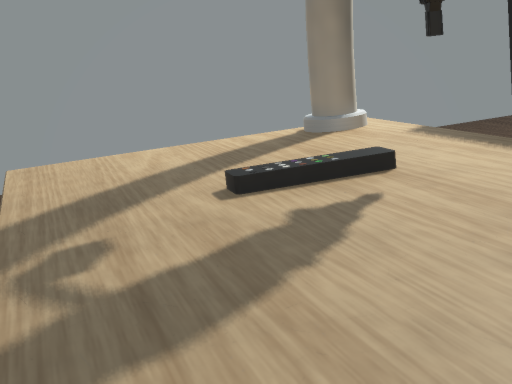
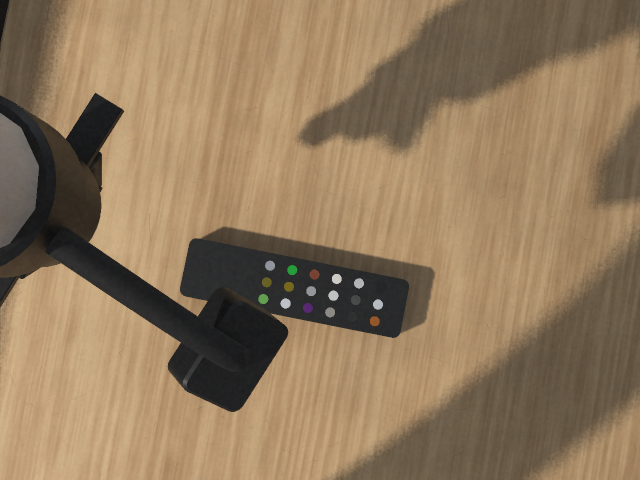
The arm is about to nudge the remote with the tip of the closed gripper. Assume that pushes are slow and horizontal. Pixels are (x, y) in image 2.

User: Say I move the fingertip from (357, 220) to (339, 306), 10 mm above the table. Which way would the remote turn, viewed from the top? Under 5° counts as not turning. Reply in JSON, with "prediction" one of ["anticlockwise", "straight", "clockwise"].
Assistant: {"prediction": "clockwise"}
